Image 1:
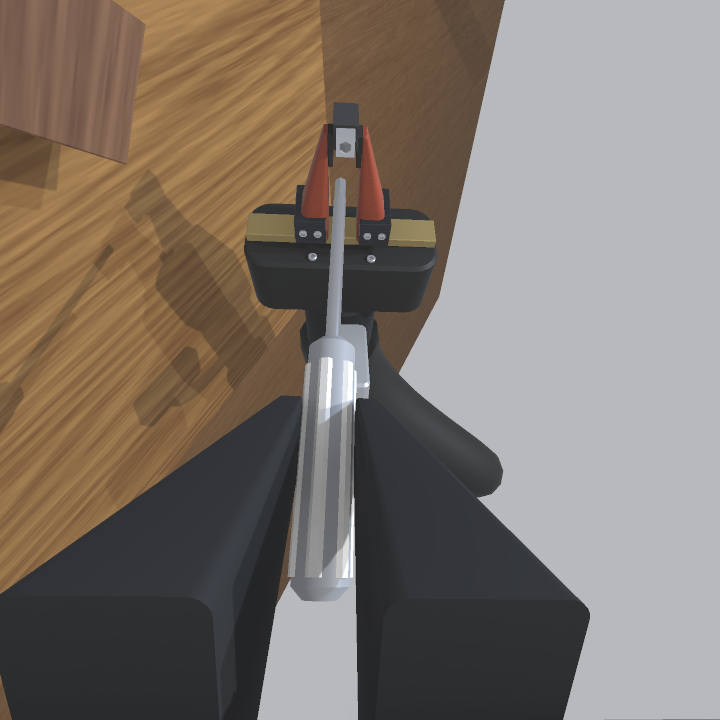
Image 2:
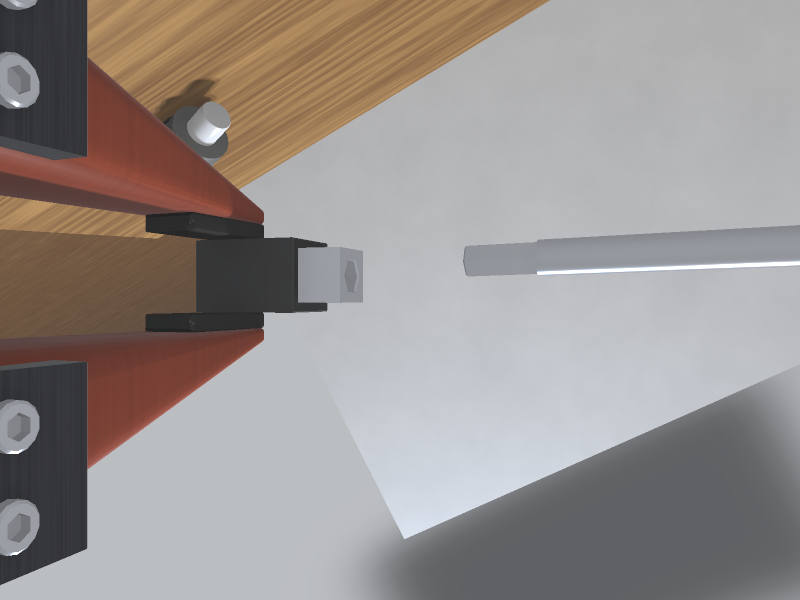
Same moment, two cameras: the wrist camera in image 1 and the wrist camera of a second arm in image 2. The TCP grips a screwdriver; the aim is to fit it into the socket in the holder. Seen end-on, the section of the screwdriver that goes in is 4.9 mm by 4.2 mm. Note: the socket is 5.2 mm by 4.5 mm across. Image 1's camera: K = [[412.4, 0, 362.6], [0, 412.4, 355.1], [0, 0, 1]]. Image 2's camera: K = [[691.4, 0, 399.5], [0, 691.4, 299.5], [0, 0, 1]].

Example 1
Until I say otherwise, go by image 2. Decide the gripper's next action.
Tilt the screwdriver's rear end 3° away from the camera, pivoting on its tip. Roll it 5° clockwise, as seen from its rear end. Move the screwdriver 1.9 mm down in the image and 2.8 mm away from the camera. Then slide it straight in.
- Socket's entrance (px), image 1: (345, 147)
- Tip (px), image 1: (340, 181)
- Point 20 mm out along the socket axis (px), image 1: (345, 177)
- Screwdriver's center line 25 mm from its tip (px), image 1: (338, 226)
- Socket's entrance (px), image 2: (351, 275)
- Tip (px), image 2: (467, 261)
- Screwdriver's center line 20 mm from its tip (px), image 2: (616, 254)
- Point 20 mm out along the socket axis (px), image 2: (480, 274)
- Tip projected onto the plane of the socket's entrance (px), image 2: (344, 263)
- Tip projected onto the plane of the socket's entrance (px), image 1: (341, 153)
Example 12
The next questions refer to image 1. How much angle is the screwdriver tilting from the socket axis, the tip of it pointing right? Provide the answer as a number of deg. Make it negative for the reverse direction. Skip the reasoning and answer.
1
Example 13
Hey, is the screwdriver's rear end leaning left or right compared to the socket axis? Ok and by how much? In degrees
1° left
